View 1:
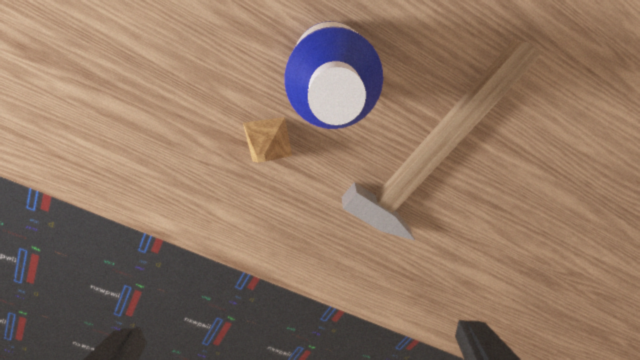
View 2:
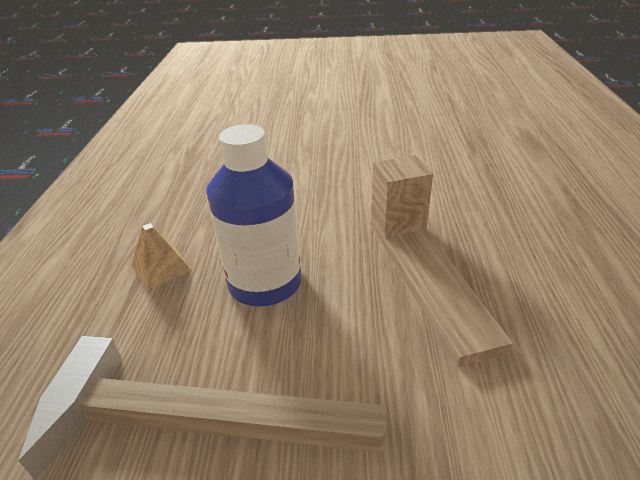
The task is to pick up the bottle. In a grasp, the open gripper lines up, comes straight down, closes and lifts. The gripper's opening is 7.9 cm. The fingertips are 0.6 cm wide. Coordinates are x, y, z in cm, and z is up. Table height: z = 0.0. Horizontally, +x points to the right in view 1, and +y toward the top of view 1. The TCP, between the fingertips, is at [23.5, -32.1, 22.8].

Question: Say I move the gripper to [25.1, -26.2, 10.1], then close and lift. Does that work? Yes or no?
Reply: No
